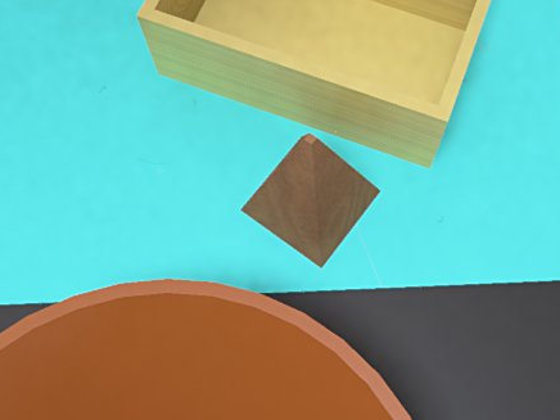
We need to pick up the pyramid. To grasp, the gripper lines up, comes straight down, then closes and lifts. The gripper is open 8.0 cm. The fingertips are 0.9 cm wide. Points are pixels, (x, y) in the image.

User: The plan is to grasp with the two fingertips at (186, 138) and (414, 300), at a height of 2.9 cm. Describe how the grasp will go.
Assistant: The fingers miss it, and close on air.
